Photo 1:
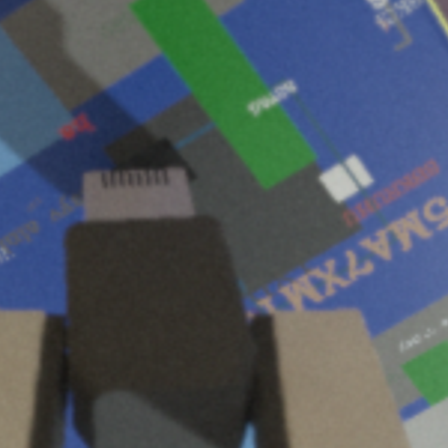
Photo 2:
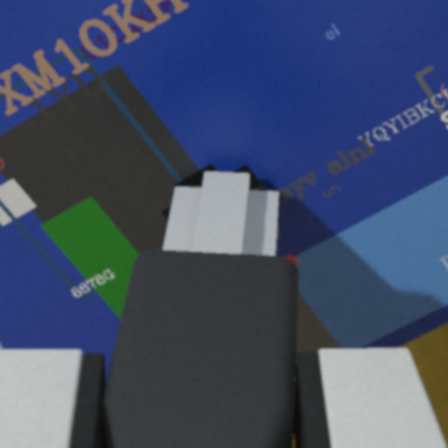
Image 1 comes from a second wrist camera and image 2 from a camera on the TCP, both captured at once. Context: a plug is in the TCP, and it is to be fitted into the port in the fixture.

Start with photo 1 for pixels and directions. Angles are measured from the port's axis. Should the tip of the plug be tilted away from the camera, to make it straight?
No
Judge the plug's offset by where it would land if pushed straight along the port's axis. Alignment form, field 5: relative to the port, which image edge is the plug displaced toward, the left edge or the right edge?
Left edge
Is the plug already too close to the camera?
No
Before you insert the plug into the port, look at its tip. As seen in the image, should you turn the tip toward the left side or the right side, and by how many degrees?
The right side, 3 degrees
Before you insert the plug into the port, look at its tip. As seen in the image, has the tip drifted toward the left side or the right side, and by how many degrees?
The left side, 3 degrees
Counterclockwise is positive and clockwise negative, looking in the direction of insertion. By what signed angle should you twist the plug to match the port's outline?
+34°
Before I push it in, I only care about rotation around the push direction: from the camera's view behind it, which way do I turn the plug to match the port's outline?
Counterclockwise
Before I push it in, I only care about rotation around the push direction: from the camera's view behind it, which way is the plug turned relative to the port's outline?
Clockwise
